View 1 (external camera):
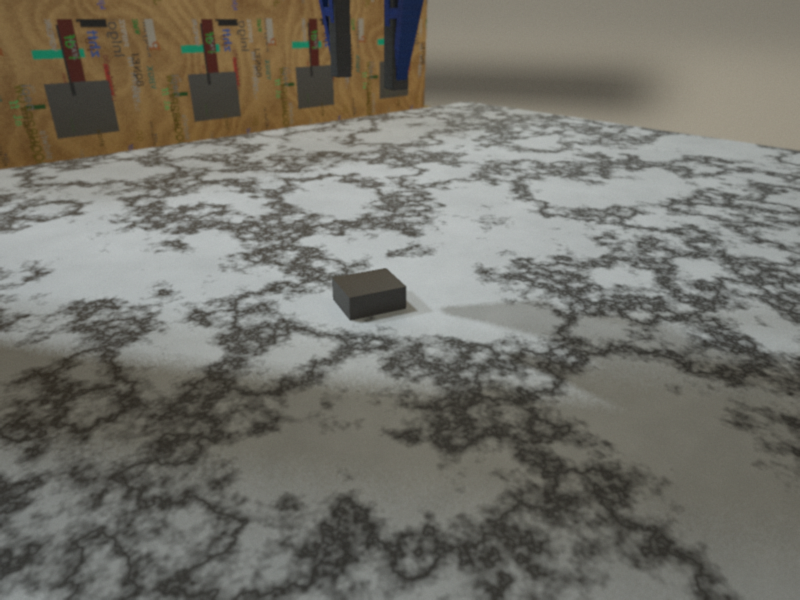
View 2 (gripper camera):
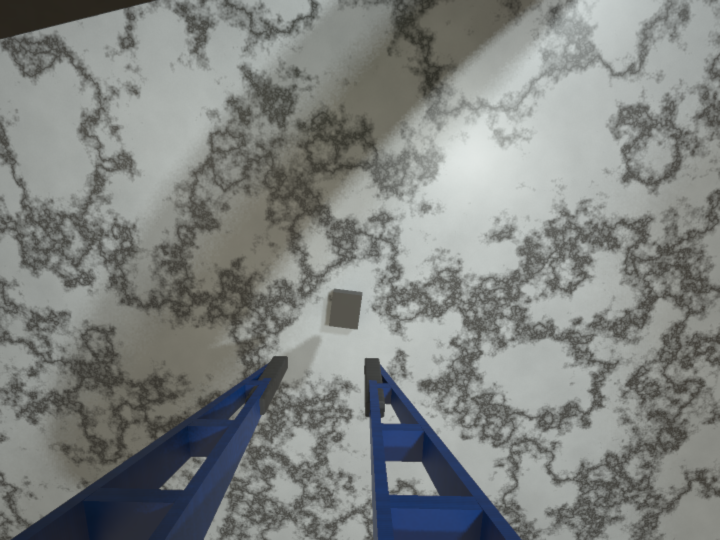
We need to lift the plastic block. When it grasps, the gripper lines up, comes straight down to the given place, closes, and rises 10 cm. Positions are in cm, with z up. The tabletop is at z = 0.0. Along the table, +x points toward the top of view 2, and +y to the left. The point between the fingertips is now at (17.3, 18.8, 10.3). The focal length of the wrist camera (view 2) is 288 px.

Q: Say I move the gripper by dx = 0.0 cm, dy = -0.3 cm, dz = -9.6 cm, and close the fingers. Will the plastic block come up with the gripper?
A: Yes.

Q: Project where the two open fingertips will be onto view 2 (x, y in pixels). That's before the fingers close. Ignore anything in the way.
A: (320, 305) and (366, 306)
